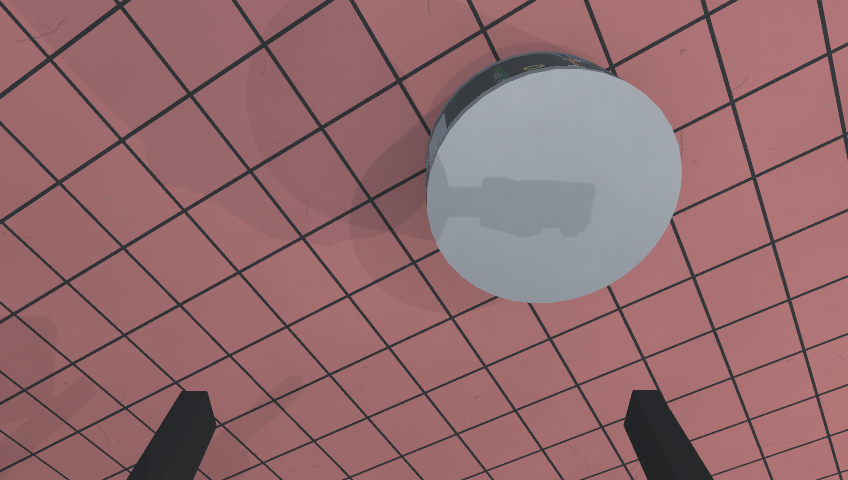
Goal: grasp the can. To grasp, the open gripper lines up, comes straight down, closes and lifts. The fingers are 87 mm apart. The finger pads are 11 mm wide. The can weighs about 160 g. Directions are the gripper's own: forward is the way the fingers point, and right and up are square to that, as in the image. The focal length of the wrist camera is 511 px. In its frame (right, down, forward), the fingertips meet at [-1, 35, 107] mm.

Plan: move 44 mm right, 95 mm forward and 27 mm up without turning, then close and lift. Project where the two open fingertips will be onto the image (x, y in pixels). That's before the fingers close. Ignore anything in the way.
[422, 144] and [672, 144]

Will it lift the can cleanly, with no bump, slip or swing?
Yes.

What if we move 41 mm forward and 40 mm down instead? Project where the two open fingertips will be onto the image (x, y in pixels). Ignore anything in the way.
[282, 402] and [557, 401]
